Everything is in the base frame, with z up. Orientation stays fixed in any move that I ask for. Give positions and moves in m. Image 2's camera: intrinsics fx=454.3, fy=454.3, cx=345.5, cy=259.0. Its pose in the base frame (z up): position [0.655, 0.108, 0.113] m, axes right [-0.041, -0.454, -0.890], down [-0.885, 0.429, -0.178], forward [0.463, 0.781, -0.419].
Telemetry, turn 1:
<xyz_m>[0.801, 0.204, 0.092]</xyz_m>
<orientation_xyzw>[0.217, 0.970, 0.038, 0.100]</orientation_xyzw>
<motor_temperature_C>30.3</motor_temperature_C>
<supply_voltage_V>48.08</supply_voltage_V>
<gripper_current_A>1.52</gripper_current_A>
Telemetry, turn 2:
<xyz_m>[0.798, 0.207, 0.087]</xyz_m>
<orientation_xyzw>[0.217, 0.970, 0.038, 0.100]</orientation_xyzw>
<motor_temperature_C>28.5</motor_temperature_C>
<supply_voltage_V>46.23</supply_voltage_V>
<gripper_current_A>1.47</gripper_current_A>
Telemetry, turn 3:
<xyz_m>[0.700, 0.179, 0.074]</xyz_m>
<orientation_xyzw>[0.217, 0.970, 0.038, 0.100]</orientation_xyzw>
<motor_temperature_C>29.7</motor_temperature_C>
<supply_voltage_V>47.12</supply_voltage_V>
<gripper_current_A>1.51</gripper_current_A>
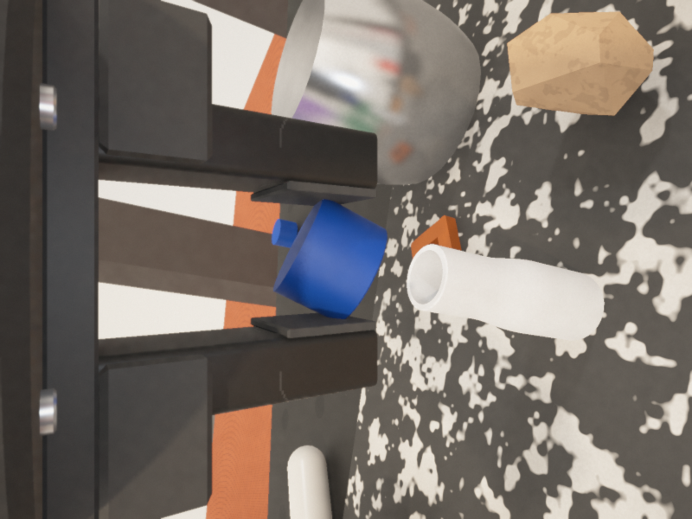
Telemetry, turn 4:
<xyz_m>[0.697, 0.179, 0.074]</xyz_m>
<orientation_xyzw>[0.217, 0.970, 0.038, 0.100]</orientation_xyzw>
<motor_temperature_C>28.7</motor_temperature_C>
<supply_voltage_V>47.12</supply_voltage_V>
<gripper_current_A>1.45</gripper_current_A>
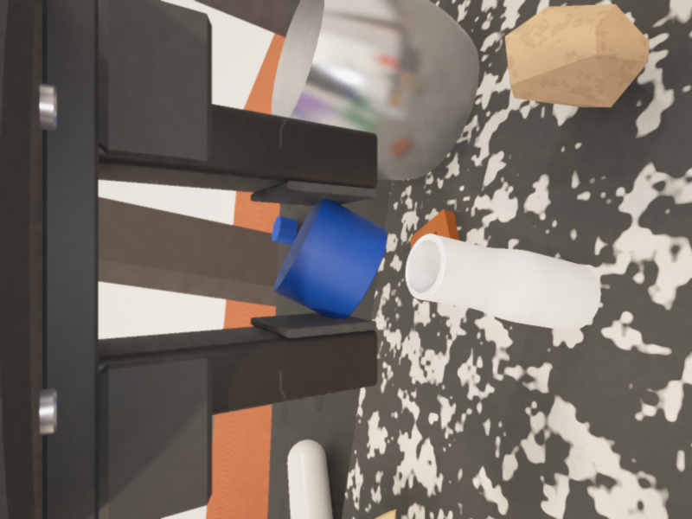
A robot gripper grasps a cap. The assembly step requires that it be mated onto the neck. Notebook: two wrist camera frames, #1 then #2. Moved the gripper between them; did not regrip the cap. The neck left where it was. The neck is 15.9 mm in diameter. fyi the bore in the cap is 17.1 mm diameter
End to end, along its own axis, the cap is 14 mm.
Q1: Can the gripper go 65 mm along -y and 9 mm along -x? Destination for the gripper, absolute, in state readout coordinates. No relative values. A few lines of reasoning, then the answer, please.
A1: Now at [0.697, 0.179, 0.074]
Move by [-0.009, -0.065, 0.000]
x: 0.697 - 0.009 = 0.688
y: 0.179 - 0.065 = 0.114
z: 0.074 + 0.000 = 0.074
=> [0.688, 0.114, 0.074]
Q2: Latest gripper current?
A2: 1.45 A
